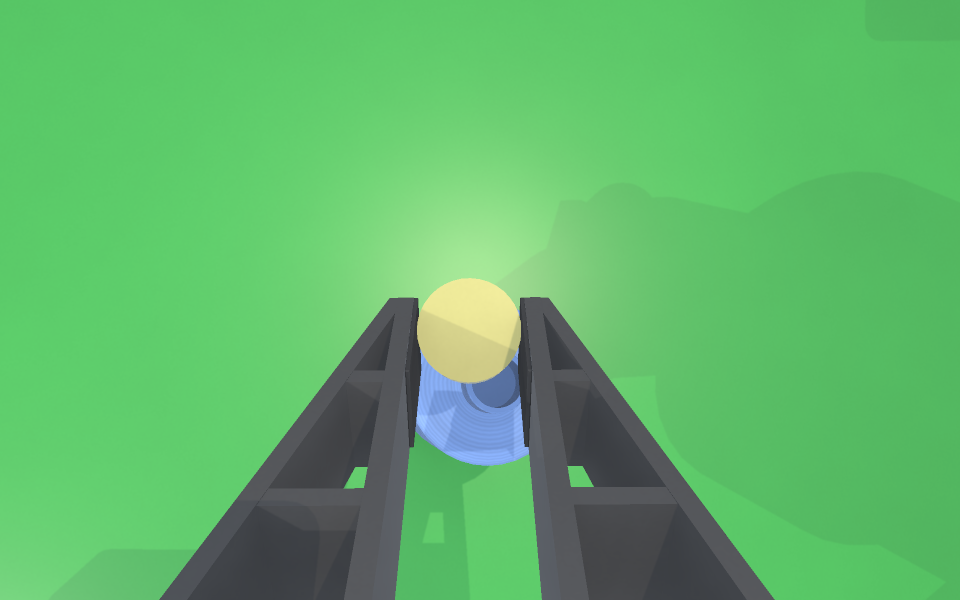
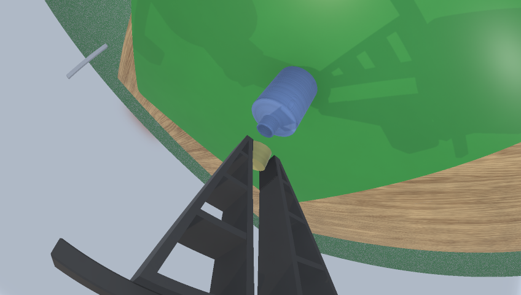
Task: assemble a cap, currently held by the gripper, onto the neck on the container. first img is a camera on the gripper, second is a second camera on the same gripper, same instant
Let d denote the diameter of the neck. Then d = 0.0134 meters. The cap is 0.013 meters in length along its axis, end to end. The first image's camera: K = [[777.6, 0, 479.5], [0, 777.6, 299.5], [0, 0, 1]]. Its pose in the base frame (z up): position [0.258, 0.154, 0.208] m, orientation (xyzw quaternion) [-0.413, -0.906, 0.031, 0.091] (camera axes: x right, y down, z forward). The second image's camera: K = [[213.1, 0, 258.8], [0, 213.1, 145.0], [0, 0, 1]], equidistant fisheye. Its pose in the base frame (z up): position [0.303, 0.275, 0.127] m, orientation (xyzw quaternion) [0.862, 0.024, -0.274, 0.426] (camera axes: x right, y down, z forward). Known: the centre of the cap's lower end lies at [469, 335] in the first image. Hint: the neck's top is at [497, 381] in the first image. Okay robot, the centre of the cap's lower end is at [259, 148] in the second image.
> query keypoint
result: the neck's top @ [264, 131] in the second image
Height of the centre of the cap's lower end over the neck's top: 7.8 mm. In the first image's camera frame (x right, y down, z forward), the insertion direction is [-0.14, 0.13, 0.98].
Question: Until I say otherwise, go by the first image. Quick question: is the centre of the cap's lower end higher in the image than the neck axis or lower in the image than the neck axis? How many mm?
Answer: 9 mm higher
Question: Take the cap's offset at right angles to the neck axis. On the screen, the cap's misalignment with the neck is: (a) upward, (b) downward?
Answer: (a) upward
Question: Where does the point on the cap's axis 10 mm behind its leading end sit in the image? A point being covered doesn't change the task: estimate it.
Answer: [469, 331]
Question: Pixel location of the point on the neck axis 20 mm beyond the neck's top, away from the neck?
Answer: [515, 378]
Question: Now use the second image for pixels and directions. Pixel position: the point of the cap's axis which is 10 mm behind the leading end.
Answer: [253, 159]
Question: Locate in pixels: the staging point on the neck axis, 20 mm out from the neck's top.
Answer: [249, 152]
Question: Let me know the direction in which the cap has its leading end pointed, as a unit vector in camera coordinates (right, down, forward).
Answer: [0.39, -0.80, 0.45]
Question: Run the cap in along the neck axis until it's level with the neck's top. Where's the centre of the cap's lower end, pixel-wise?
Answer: [264, 140]
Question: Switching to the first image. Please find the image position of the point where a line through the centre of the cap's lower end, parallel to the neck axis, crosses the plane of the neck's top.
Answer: [464, 338]
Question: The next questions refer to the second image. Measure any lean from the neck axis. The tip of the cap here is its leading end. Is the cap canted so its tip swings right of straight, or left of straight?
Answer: Left
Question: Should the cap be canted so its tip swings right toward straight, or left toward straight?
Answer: Right
